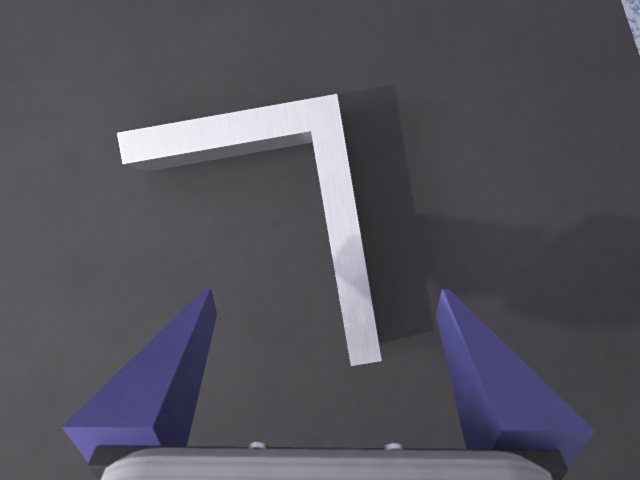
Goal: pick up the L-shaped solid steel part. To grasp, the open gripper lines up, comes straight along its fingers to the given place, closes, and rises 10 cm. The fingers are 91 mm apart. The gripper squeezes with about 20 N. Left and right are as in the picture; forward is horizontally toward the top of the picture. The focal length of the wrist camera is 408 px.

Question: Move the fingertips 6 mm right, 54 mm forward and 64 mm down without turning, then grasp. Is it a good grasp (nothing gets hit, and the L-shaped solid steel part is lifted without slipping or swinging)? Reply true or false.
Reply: true
